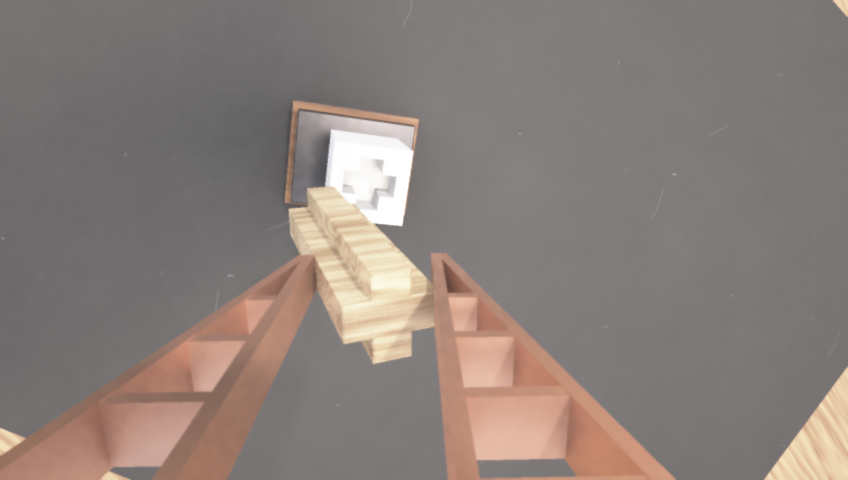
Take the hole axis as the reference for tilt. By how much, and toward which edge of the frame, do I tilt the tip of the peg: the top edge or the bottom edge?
2° toward the bottom edge
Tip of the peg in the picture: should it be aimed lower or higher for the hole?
lower
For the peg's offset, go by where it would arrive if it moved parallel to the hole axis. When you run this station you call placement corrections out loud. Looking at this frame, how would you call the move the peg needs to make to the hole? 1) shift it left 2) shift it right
2
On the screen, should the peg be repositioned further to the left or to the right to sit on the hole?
It should be repositioned further to the right.
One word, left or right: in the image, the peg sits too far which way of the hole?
left
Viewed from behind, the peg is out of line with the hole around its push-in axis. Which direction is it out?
Counterclockwise
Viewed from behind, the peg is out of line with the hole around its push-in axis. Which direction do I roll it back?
Clockwise
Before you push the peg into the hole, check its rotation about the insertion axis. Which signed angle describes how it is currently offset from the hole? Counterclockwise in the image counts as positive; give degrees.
+9°
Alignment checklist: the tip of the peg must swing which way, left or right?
right
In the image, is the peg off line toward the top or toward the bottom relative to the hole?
Toward the bottom
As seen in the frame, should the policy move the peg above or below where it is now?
Above
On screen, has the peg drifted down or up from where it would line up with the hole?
Down
